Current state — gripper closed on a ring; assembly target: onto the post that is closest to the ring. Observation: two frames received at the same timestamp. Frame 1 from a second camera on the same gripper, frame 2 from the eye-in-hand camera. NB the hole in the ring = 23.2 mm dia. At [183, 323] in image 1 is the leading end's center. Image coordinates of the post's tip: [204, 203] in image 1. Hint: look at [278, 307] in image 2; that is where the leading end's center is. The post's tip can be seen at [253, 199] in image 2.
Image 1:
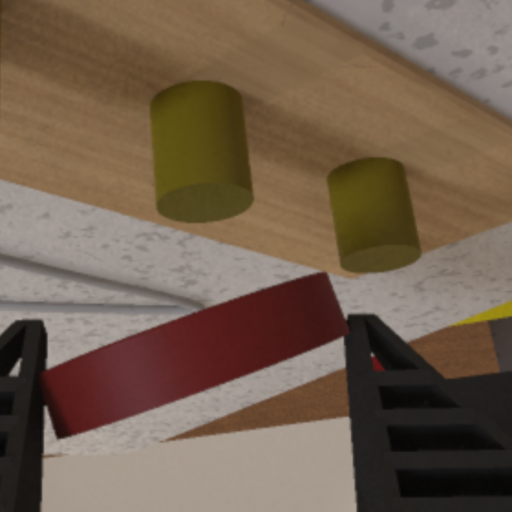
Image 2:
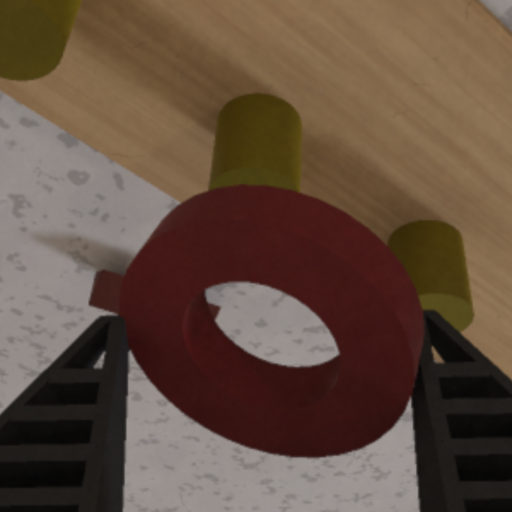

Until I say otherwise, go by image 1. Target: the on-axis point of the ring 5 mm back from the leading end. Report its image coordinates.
[195, 357]

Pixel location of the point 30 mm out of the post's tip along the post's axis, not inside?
[222, 400]

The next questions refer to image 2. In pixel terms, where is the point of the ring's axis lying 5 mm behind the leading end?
[267, 329]

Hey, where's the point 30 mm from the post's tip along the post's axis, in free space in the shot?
[241, 361]

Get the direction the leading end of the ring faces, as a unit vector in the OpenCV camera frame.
[0.32, -0.51, 0.80]

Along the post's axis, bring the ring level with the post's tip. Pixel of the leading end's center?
[282, 209]

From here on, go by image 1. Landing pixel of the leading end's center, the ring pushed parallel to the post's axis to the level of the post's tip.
[174, 199]

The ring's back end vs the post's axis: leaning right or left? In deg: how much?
Right, 15°

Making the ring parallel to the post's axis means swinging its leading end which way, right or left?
Right

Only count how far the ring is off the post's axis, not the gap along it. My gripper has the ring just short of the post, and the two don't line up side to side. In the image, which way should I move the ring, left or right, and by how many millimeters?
Right, 4.6 mm

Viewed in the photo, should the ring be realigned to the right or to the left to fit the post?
Right

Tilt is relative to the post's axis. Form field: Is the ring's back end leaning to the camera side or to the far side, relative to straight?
The back end leans 14° to the far side.

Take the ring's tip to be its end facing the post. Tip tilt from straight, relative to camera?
14° toward the camera.

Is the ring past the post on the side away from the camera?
No

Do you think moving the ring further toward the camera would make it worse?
Yes
